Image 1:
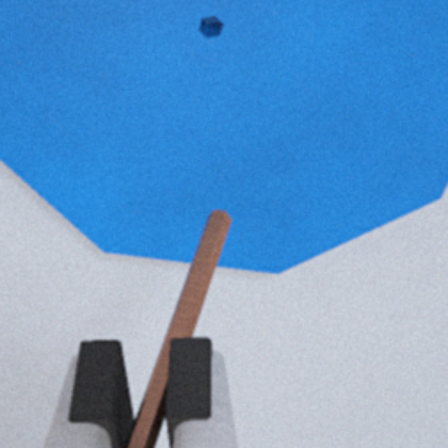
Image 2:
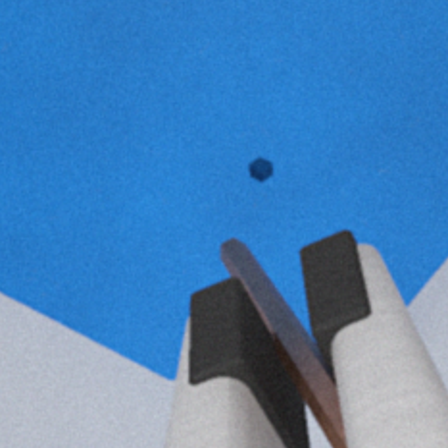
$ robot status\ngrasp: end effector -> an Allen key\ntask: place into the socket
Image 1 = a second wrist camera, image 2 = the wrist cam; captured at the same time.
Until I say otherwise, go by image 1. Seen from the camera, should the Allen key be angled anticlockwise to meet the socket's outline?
Yes
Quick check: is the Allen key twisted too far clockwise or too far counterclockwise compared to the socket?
clockwise
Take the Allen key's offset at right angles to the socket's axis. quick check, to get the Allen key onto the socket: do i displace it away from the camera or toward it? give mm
toward the camera, 7.0 mm
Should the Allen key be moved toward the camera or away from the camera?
toward the camera
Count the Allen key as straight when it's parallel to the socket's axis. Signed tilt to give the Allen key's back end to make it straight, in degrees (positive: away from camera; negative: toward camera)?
-4°
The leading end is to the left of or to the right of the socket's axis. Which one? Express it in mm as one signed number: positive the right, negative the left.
1.6
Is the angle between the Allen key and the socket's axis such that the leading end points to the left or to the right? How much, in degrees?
15 deg right
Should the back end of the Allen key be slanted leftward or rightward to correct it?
It should be slanted rightward.
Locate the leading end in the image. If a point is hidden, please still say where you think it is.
(220,216)
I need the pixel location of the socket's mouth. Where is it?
(211,27)
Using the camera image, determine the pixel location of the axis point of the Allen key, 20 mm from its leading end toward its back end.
(187,310)
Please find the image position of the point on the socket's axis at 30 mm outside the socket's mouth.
(210,124)
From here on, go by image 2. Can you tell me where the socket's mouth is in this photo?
(261,169)
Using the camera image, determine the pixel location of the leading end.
(232,250)
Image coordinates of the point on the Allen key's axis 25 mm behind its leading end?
(272,312)
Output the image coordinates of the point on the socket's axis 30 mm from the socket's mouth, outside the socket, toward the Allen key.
(261,241)
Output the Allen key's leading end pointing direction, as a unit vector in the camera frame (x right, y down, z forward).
[-0.22, -0.40, 0.89]
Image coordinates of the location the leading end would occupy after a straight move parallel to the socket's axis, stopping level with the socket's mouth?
(238,138)
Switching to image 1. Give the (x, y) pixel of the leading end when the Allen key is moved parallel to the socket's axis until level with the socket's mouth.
(219,59)
